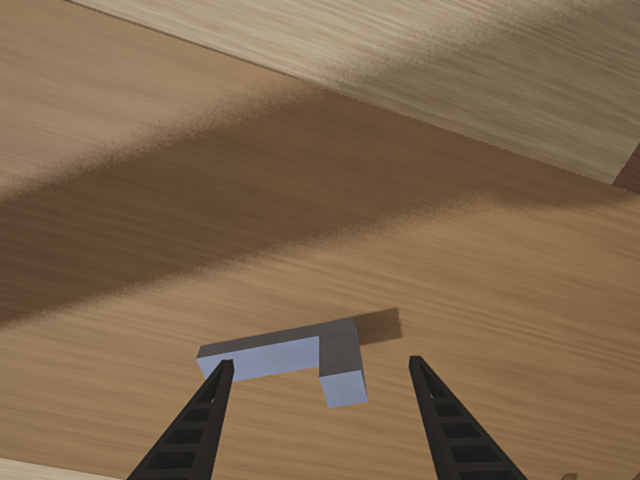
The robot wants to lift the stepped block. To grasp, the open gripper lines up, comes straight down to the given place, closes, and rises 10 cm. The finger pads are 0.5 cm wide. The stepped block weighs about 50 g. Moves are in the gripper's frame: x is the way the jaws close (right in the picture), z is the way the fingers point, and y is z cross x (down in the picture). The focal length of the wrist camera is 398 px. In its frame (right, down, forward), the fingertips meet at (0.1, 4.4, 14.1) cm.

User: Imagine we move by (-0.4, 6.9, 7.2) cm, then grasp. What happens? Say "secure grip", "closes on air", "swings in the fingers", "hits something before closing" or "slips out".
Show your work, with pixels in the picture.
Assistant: Open fingertips: (263, 365) and (367, 363)
Their height above the table: 3.6 cm
Way in: clear.
The fingers overlap it by 1.2 cm from their tips.
Width at the pads: 2.5 cm
Once gripped, the pads press on it about 5° from head-on.
Weight: about 50 g
Center of mass: (302, 357), 2.6 cm horizontally from the middle of where it's gripped
The pads can hold that.
Answer: secure grip
